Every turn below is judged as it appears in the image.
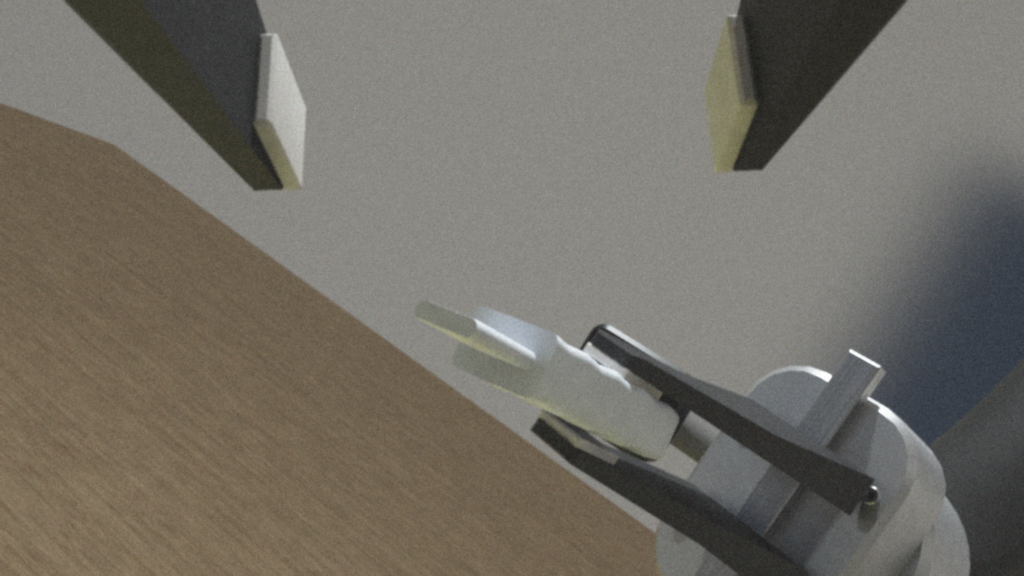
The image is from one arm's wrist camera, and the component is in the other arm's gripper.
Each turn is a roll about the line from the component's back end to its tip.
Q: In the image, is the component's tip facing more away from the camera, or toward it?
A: Toward
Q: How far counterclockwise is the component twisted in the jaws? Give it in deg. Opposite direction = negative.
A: +12
